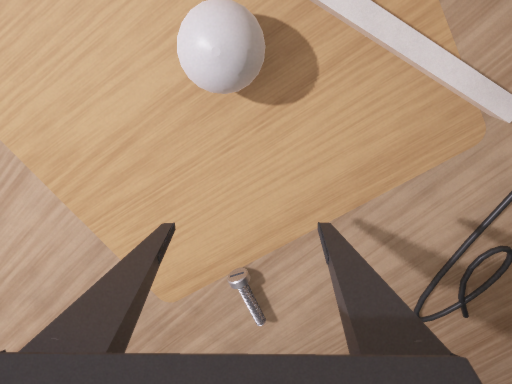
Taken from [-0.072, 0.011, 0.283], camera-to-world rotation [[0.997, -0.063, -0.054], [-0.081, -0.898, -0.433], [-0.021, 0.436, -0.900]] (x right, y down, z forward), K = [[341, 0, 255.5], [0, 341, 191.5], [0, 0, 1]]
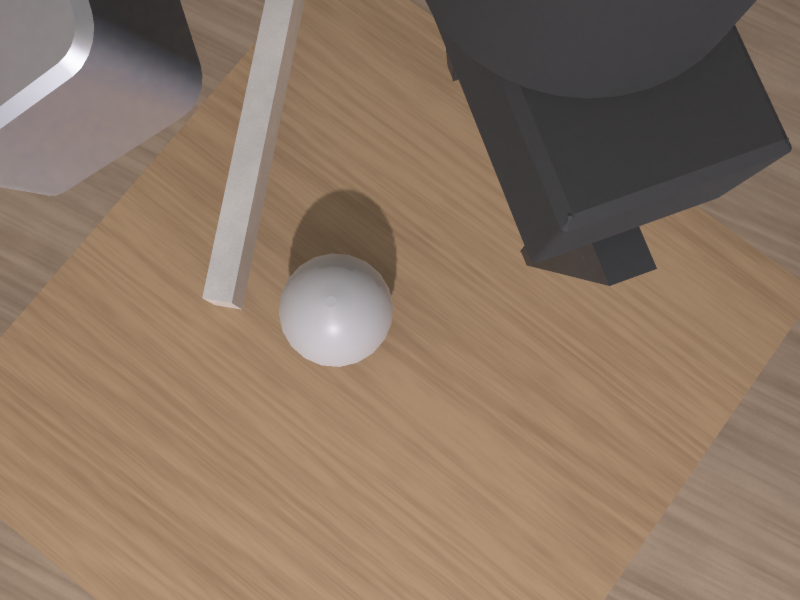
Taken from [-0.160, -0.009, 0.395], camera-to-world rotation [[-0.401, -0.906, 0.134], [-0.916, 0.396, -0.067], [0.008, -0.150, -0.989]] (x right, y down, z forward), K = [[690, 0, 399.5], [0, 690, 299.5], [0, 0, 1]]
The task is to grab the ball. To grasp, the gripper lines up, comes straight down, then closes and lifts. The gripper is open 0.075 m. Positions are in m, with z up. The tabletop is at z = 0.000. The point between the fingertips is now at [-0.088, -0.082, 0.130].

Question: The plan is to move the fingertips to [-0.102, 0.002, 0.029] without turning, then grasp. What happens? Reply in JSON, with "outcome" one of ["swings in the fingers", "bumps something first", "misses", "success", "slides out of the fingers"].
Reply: {"outcome": "success"}
